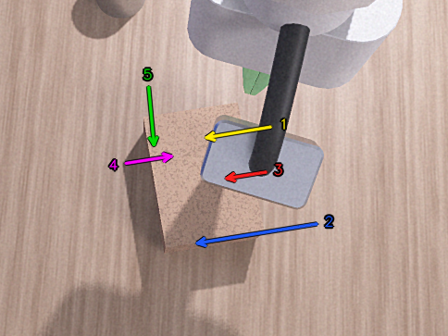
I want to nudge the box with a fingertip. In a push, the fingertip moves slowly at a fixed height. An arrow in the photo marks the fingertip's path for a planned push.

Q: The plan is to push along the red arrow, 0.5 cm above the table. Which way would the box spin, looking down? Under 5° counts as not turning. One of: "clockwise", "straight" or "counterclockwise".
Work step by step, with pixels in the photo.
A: The push goes from (265, 172) to (226, 178).
In the photo, it goes mostly left.
The center of mass is at (200, 178). Projected to the push's height, it's at (199, 182).
The push's line passes through the center of mass.
Pushing left, through the center of mass, slides it with almost no turn.
Answer: straight
